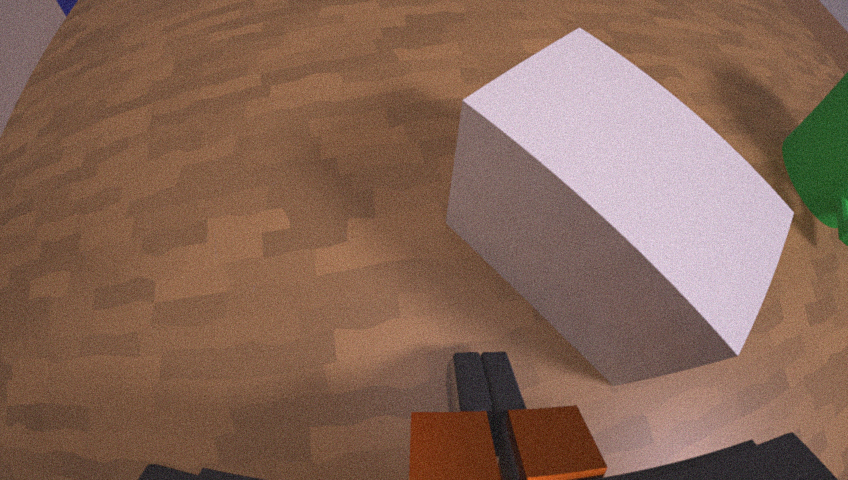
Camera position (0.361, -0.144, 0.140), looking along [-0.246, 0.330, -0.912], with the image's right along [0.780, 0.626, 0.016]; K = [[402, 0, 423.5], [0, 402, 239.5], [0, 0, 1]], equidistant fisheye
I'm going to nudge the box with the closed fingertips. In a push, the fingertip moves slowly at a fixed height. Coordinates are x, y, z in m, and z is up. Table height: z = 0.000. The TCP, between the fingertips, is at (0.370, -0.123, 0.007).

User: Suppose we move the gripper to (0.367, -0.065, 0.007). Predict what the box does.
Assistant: It slides, and turns clockwise by about 10° (seen from above).
